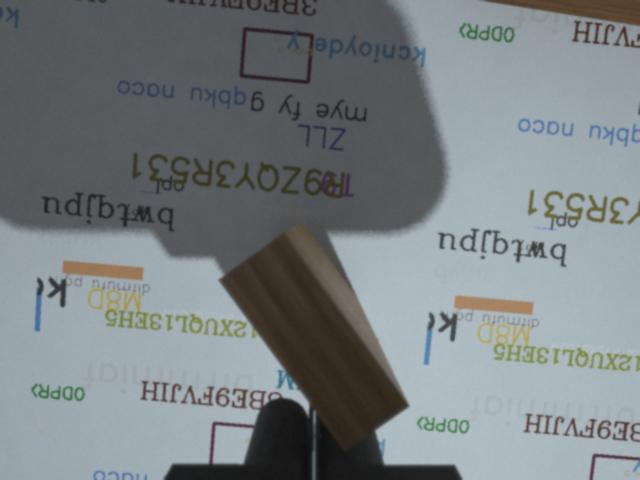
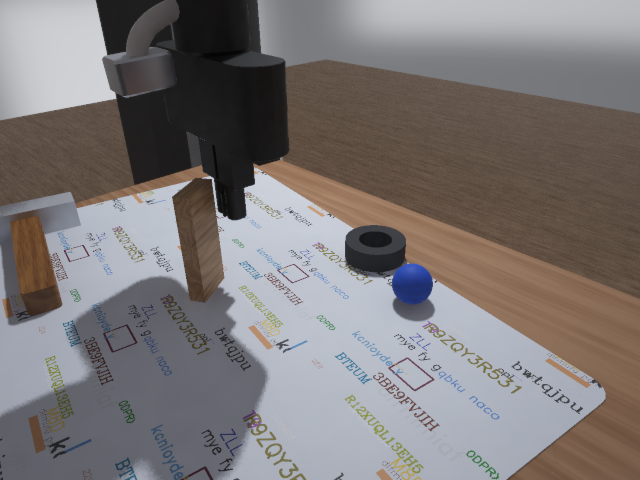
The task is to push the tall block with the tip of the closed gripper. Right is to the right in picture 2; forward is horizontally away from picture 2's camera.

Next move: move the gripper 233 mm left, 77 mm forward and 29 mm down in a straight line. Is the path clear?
No.
